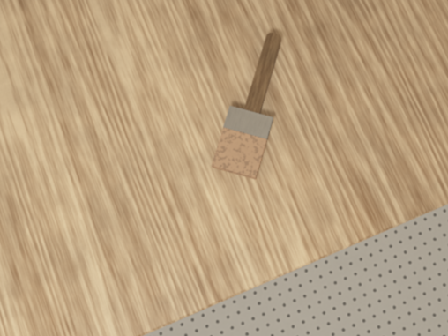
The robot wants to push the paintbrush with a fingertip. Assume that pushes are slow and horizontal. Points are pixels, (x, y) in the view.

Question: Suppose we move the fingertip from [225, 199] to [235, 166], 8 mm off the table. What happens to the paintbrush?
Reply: It slides along with almost no turn.
